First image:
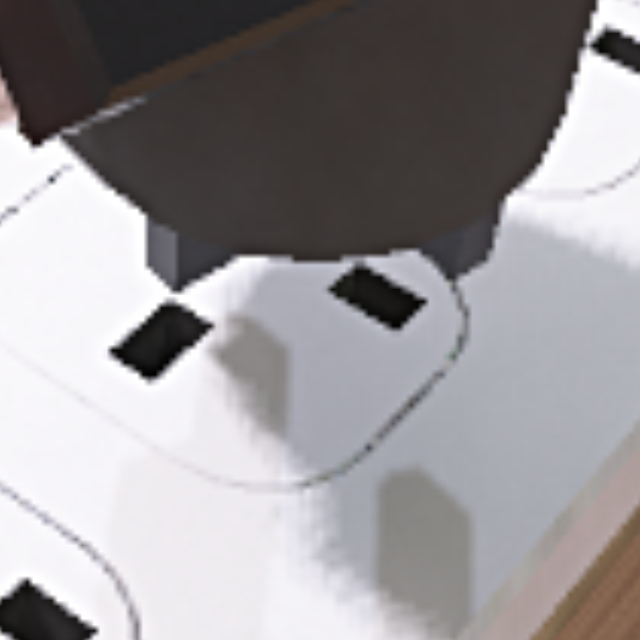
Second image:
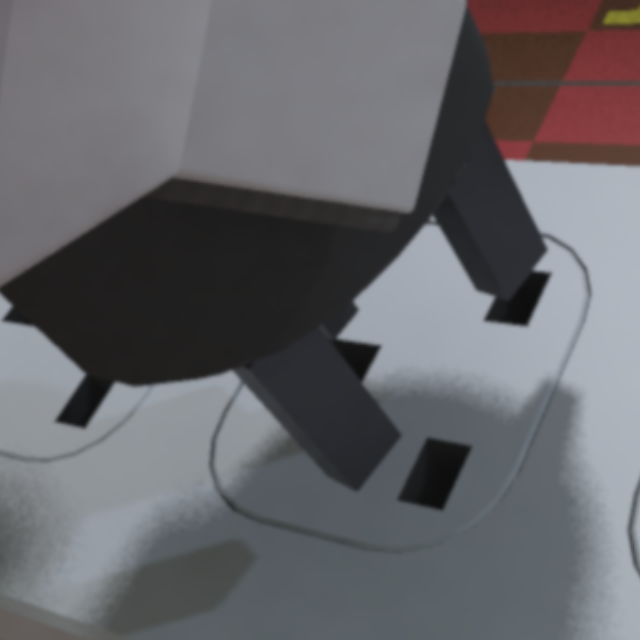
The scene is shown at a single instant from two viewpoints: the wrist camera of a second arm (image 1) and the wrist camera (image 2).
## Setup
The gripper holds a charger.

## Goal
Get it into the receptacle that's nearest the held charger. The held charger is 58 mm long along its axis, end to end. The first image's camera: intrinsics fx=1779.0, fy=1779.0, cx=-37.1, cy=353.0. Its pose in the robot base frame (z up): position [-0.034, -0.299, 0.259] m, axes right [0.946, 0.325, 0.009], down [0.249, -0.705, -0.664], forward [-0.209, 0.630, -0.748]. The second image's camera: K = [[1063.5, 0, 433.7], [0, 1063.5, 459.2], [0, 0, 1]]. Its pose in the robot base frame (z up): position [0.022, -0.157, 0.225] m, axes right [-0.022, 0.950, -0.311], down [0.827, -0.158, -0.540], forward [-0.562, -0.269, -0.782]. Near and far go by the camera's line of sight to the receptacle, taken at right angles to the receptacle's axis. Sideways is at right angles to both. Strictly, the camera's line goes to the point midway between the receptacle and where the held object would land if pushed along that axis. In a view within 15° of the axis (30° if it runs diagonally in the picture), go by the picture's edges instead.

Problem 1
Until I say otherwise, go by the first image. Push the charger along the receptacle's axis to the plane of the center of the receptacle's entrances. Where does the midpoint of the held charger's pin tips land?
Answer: (255, 294)

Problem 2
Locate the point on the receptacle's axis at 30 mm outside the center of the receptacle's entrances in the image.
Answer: (258, 21)

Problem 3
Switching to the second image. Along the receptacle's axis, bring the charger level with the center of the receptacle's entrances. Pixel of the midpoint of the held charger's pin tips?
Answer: (404, 393)

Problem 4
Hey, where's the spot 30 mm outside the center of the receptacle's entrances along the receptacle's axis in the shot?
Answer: (271, 143)

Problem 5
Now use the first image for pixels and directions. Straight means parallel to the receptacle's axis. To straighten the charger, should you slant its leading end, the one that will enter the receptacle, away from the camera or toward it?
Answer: toward

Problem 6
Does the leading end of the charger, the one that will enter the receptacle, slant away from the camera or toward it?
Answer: away

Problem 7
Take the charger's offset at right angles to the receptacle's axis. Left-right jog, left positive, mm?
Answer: 3.7 mm

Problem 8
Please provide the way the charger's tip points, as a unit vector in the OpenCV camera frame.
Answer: [0.07, 0.59, 0.80]

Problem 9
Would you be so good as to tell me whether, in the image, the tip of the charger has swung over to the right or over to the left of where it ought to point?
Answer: It has swung 3° over to the right.

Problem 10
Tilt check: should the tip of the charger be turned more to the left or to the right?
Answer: left

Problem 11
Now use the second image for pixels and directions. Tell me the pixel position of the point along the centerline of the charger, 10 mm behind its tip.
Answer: (320, 264)

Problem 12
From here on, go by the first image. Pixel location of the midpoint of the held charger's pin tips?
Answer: (269, 221)

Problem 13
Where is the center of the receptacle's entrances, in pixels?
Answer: (213, 293)

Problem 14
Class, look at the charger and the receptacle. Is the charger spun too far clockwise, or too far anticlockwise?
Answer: clockwise

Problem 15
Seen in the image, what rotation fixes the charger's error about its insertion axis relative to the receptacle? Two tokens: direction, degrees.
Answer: anticlockwise 15

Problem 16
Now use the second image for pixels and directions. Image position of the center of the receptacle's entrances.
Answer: (396, 368)

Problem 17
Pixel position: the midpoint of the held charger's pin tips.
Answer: (372, 337)

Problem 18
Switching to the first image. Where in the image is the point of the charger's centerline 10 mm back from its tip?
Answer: (278, 140)

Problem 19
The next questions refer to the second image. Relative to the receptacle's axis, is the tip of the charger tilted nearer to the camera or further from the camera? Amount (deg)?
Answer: 5° nearer
